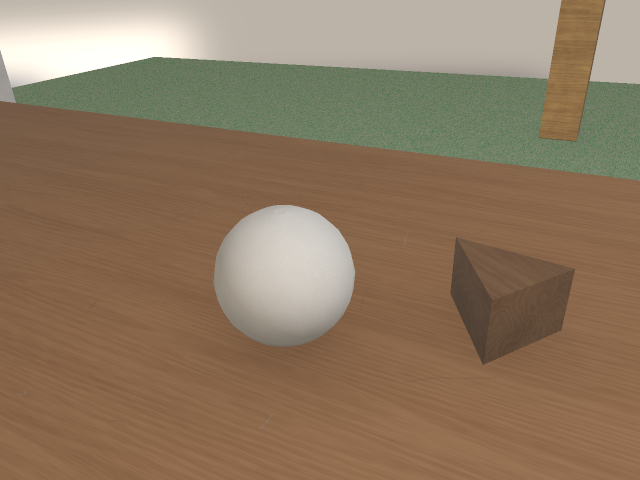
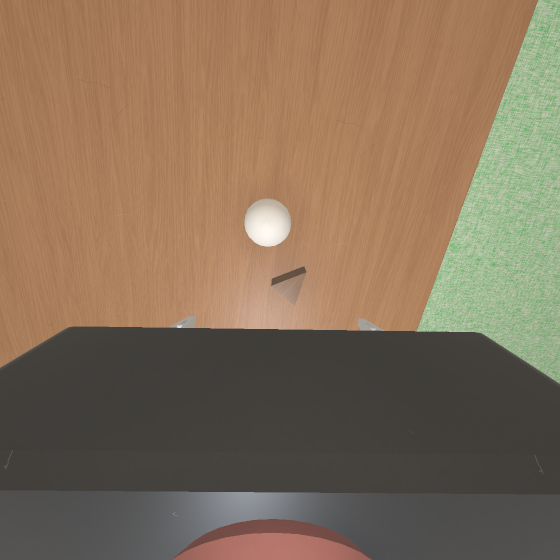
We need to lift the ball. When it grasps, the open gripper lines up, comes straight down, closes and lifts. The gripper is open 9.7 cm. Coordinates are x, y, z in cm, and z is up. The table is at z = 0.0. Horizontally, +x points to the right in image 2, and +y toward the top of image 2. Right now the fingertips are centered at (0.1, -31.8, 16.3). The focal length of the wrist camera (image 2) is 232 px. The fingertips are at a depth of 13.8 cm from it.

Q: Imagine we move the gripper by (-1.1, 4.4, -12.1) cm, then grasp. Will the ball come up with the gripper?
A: No

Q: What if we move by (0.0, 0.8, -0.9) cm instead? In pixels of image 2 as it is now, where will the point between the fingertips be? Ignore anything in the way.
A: (277, 301)

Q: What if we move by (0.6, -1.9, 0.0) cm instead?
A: (286, 348)

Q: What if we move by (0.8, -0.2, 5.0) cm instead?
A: (296, 386)

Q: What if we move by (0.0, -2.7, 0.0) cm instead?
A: (277, 358)
